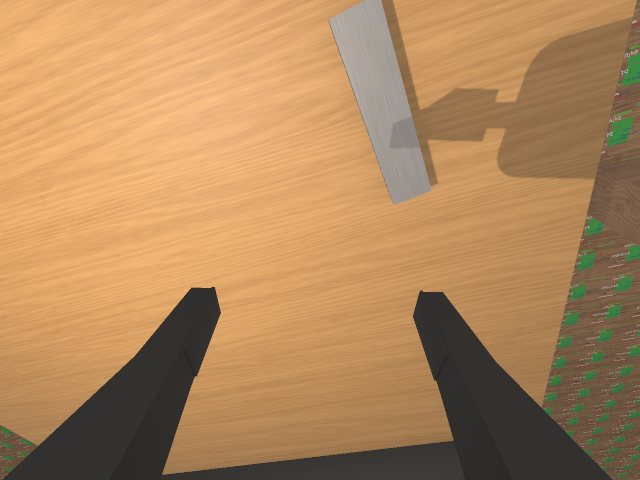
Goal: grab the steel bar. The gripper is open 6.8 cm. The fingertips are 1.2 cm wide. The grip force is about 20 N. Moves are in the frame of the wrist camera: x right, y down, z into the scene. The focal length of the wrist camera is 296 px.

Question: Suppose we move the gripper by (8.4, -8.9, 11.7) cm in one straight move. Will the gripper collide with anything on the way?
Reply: No.

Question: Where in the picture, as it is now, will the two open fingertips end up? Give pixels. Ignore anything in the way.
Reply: (386, 147) and (478, 149)

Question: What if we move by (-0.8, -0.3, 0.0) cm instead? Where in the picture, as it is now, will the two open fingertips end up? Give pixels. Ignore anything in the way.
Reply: (195, 290) and (393, 293)

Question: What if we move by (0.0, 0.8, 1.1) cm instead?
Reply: (228, 313) and (406, 316)

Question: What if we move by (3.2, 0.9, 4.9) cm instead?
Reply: (314, 297) and (447, 299)

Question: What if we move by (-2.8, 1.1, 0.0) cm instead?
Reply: (136, 330) and (334, 334)
